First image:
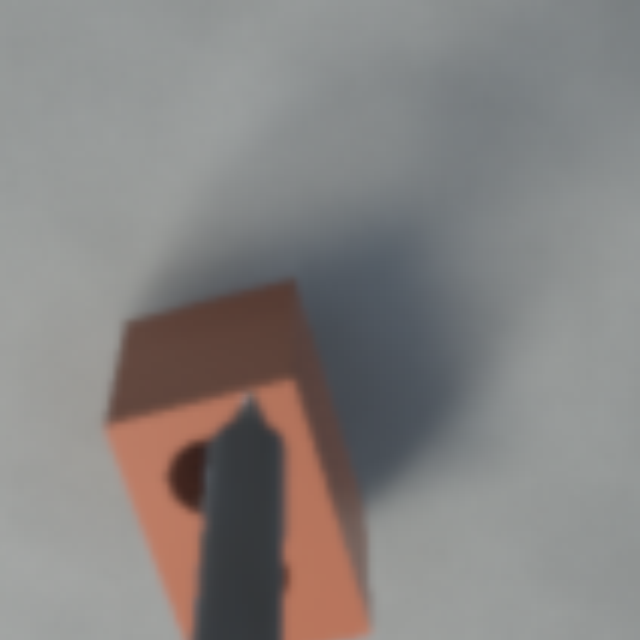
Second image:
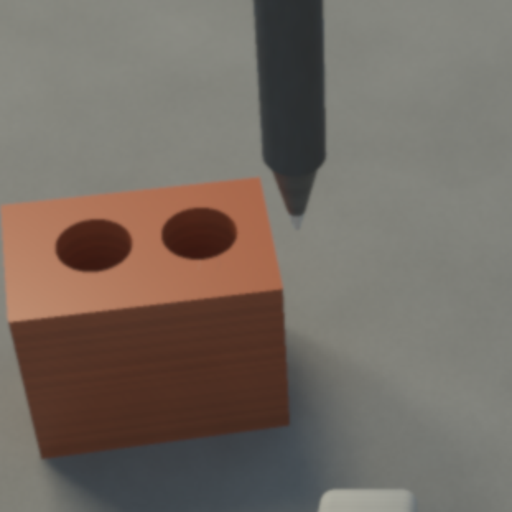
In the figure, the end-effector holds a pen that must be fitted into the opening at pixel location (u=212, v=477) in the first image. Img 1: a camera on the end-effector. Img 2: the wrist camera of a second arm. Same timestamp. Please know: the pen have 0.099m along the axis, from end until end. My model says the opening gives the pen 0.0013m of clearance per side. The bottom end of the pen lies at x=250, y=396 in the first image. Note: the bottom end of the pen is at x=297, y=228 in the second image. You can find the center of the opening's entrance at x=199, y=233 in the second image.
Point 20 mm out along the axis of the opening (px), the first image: x=205, y=560
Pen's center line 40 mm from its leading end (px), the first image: x=240, y=573
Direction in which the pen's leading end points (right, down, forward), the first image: [0.00, -0.59, 0.81]
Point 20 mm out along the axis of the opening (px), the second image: x=188, y=132
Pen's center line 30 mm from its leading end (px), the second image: x=290, y=63
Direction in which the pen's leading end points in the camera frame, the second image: [-0.05, 0.63, 0.77]
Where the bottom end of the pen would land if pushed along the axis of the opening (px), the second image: x=298, y=265
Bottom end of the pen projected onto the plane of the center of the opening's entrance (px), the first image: x=252, y=367
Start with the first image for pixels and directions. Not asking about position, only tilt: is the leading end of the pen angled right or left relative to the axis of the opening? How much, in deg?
0°
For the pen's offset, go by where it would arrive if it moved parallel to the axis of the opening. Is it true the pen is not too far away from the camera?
Yes
